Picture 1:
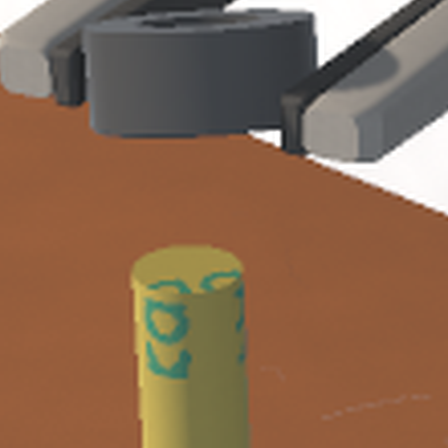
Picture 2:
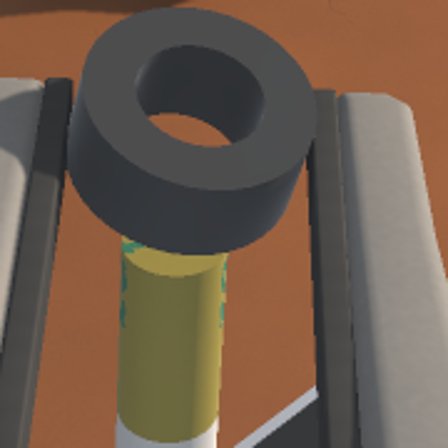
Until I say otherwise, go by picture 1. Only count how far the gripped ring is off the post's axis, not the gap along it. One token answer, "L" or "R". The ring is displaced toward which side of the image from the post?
R

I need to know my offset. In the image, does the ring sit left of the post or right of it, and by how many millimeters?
Right of it, 2.1 mm

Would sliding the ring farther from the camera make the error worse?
Yes

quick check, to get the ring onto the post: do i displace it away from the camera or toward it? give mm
toward the camera, 3.7 mm

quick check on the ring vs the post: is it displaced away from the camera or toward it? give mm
away from the camera, 3.7 mm

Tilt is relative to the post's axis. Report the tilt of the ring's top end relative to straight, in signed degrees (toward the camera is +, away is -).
-17°

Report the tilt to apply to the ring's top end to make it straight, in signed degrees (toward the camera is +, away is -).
+17°

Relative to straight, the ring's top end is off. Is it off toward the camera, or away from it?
away
